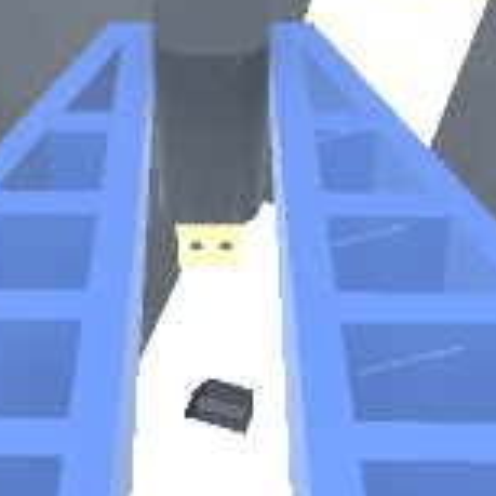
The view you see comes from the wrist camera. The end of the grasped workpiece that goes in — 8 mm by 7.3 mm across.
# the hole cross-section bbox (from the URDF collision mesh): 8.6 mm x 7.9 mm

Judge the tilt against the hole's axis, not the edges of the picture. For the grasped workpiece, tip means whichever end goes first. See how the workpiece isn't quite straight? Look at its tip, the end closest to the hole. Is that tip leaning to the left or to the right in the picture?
Right
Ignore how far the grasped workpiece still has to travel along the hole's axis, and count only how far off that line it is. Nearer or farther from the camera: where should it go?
nearer
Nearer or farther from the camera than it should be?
farther
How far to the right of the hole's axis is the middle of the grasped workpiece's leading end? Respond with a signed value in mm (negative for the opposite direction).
-3.6
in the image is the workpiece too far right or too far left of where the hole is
too far left
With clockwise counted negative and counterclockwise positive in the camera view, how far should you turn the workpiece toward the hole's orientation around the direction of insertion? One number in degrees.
-17°
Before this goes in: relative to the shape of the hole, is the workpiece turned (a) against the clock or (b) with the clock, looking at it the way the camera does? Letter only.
a
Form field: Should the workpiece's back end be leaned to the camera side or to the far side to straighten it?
The back end should be leaned 19° to the far side.
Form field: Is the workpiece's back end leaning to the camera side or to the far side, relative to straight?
The back end leans 19° to the camera side.
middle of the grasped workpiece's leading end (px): (211, 243)
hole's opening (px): (222, 404)
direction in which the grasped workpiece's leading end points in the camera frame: [0.03, 0.61, 0.79]
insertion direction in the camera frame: [-0.05, 0.83, 0.56]
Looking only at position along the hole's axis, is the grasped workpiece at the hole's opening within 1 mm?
no
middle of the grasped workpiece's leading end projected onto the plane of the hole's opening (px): (197, 380)
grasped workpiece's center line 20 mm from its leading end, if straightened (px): (224, 114)
